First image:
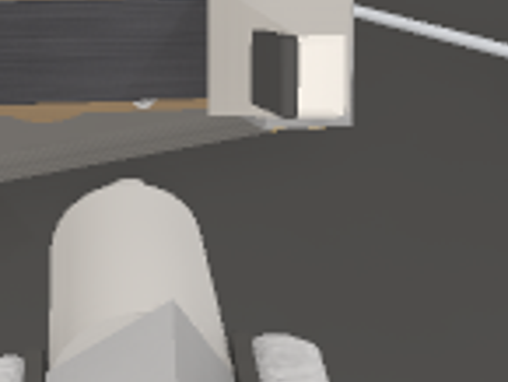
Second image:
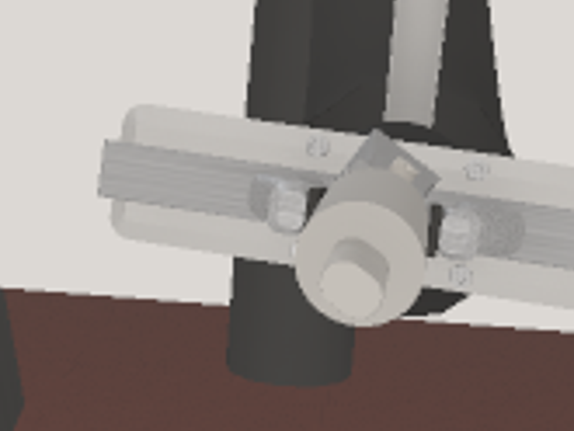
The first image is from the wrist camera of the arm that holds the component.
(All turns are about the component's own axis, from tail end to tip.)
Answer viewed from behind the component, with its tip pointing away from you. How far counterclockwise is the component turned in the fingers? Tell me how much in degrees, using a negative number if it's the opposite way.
29
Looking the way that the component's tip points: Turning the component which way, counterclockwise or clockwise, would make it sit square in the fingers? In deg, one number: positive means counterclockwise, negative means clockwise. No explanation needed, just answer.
-29
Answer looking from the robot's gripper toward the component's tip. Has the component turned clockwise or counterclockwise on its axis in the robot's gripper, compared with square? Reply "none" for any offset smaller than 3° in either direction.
Counterclockwise
